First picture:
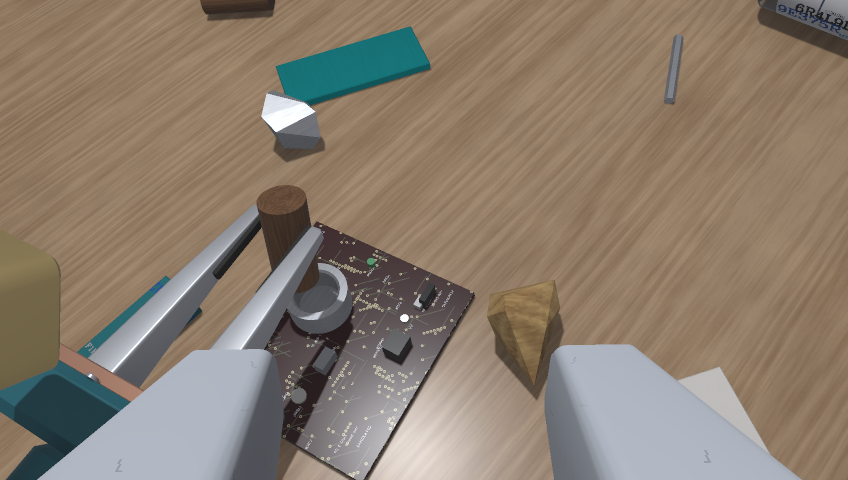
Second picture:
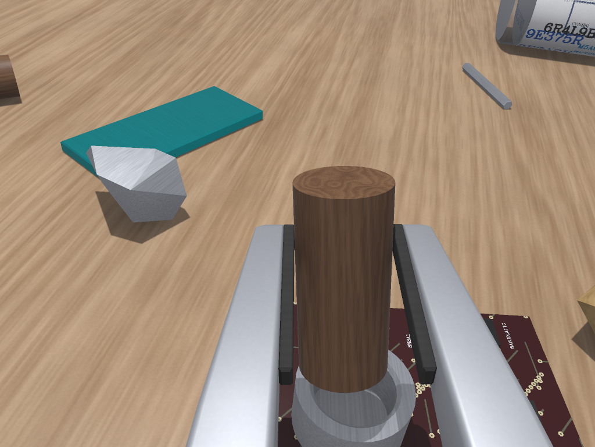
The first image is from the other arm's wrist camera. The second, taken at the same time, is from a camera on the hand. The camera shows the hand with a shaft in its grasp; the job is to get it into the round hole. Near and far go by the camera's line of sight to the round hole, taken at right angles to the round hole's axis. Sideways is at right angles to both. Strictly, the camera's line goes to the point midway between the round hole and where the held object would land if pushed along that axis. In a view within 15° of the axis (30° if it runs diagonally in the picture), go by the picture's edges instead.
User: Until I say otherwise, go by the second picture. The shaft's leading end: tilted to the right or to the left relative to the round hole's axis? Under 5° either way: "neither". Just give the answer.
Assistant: Right

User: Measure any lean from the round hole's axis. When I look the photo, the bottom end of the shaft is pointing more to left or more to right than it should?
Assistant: right

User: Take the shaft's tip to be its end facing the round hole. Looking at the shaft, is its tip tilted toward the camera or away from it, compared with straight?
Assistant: toward

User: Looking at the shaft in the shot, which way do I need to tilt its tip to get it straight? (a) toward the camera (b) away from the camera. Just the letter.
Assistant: b

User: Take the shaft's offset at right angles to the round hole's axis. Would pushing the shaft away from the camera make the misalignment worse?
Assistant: No

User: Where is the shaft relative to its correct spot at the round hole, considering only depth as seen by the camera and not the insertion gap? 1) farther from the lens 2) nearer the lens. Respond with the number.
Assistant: 2

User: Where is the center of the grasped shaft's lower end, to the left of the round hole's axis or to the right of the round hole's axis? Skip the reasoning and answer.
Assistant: Left

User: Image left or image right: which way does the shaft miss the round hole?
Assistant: Image left
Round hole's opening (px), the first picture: (315, 290)
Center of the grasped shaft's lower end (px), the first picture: (297, 277)
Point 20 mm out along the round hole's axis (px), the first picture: (306, 269)
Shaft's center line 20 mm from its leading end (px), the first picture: (290, 245)
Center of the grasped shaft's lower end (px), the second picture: (342, 362)
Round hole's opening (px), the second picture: (355, 385)
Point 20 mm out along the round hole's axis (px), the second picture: (367, 334)
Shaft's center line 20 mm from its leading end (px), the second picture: (343, 289)
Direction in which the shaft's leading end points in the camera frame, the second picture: [0.03, 0.92, 0.39]
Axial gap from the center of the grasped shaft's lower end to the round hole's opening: 12.9 mm
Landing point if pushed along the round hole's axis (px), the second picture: (336, 394)
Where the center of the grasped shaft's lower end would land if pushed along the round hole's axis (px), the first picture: (303, 291)
